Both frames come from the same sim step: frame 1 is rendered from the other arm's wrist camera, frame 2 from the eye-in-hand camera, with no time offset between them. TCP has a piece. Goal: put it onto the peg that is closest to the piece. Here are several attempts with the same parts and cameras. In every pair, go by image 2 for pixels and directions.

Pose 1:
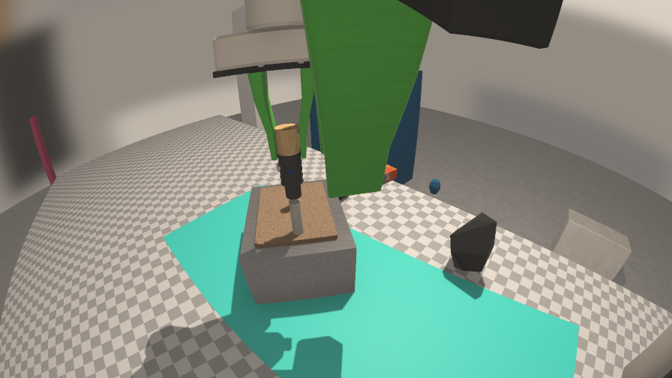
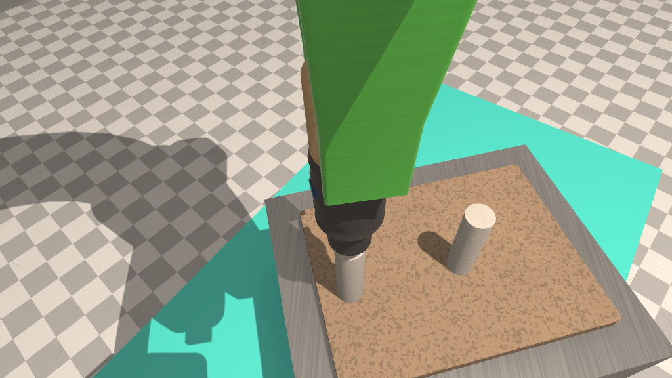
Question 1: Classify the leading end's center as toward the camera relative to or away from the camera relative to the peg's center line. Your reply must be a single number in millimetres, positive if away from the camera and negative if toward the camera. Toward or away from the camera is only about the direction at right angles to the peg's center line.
0.0

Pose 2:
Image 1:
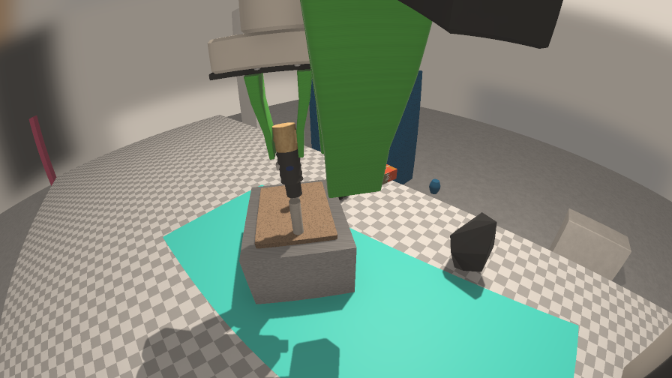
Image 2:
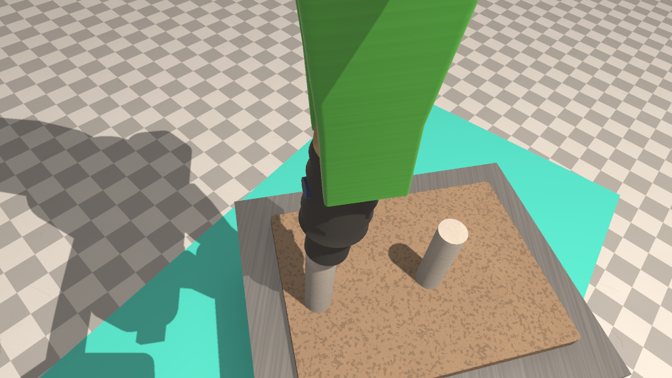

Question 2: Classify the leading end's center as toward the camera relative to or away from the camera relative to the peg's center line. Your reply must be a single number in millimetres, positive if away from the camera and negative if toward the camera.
-0.4

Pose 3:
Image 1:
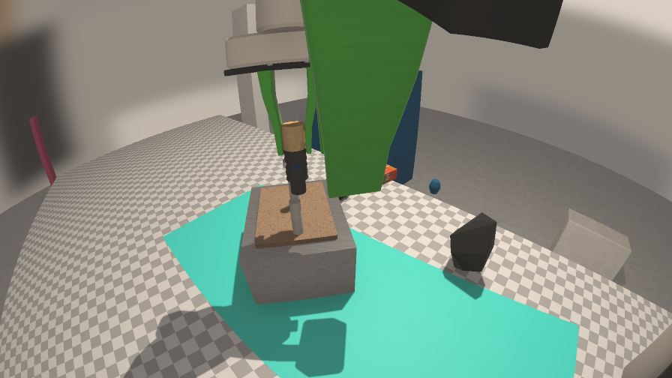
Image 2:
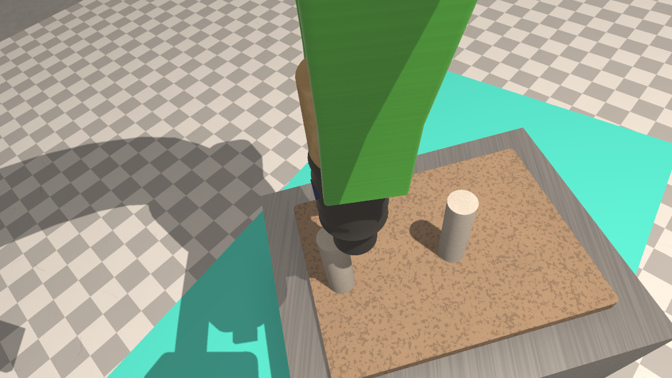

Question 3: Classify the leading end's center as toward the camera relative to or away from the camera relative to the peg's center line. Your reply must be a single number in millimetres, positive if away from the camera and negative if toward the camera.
-5.0
